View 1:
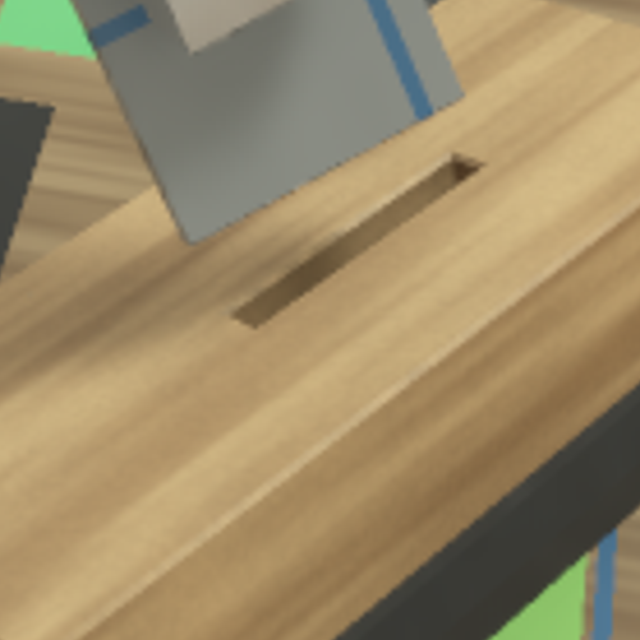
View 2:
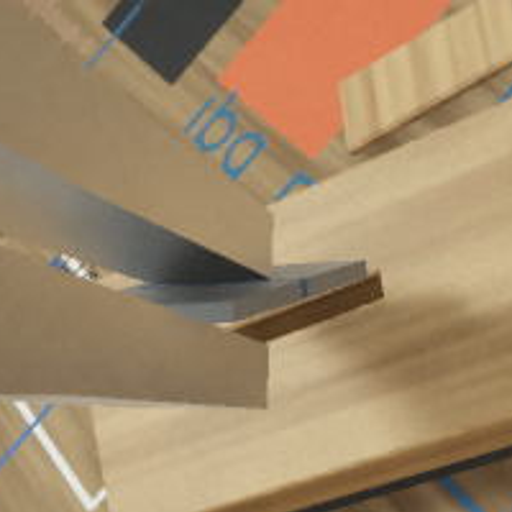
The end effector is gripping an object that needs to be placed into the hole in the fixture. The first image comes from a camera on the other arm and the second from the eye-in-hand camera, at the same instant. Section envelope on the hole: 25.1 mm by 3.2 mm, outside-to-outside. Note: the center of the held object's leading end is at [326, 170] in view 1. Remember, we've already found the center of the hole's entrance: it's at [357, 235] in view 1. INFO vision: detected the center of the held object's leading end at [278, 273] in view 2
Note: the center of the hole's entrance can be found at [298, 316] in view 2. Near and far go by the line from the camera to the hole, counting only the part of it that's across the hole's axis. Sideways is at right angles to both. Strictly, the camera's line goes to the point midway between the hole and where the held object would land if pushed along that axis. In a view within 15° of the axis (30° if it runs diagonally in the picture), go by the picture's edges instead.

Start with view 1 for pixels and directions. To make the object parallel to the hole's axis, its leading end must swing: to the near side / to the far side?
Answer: Far side
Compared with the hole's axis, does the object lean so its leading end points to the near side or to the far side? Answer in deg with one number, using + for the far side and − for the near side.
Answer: -17
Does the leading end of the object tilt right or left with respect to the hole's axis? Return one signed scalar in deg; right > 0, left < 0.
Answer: 12
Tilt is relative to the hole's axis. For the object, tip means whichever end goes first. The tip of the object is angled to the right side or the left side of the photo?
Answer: It is angled to the right side.
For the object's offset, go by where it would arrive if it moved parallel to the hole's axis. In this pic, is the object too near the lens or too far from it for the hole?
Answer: Too near
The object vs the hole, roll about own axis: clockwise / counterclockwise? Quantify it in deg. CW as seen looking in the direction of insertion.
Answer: Clockwise, 16°
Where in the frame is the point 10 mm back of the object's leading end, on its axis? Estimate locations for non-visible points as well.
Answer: [272, 48]
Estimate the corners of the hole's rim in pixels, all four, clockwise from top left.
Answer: [226, 311], [450, 154], [480, 165], [255, 325]
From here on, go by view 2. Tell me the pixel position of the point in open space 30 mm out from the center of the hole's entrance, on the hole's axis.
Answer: [149, 266]
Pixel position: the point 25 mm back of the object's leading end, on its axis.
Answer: [168, 305]
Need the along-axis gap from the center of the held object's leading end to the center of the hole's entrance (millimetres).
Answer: 9 mm
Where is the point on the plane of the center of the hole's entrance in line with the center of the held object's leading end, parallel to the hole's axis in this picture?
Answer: [318, 288]
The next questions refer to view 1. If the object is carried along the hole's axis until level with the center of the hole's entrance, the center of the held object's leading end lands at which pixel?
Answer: [347, 269]
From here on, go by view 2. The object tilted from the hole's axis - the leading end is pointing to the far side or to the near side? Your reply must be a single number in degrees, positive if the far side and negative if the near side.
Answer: 11
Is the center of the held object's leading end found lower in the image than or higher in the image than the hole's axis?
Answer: Higher
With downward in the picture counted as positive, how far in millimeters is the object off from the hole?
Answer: -4 mm
